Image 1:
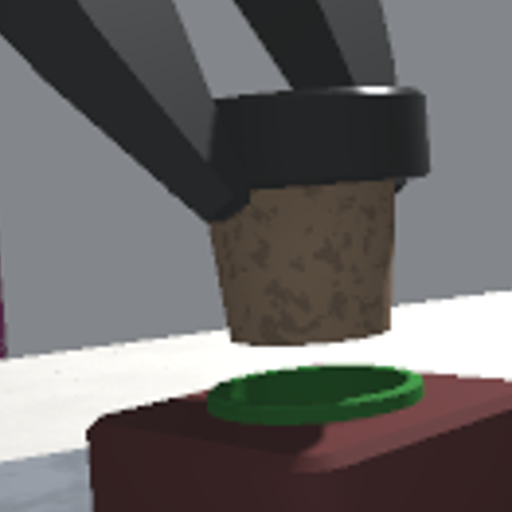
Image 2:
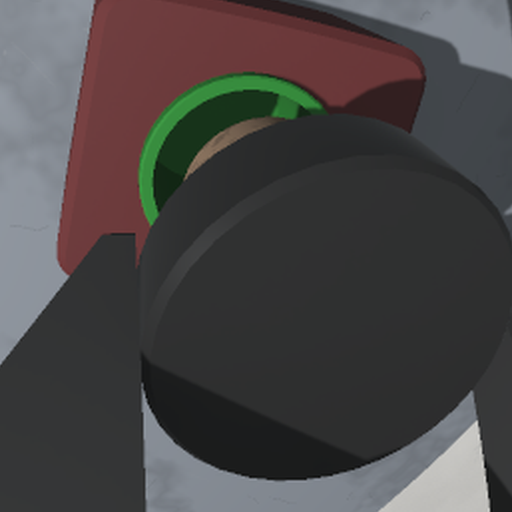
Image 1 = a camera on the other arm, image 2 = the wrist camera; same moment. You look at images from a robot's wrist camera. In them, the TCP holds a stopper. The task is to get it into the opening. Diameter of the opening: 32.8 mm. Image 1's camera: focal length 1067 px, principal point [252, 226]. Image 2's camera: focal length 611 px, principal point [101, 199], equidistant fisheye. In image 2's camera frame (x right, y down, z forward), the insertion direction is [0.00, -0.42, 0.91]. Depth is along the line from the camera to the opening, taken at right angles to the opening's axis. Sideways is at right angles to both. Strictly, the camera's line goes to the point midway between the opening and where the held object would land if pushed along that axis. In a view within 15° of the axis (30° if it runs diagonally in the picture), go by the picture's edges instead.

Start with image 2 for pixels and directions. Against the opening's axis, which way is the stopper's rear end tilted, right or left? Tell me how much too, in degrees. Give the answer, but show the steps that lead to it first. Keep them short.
Leading end at [264, 198]
30 mm back along its center line: [321, 304]
If it were straight, that would be at [321, 304]
The difference has a component of 0.0 px right
At about 8.33 px/mm, that's 0.0 / 8.33 = 0.0 mm
Its rear end leans asin(0.0 / 30) = 0° that way
So: 0 degrees
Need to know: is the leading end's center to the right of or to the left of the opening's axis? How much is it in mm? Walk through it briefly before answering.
Leading end at [264, 198], opening at [245, 180]
Gap along the axis ≈ 8.7 mm
Pushed straight in, it lands at [252, 176]
Its miss has a component of 7.8 px right
Scale that way ≈ 5.71 px/mm
Offset = 7.8 / 5.71 = 1.4 mm
So: right, 1.4 mm
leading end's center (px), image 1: [310, 333]
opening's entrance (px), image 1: [313, 383]
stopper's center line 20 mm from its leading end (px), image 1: [301, 216]
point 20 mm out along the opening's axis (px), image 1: [305, 267]
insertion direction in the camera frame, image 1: [0.08, 1.00, 0.03]
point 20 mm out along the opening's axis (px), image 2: [274, 235]
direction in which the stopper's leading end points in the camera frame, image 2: [0.00, -0.42, 0.91]
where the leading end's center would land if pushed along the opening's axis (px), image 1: [313, 384]
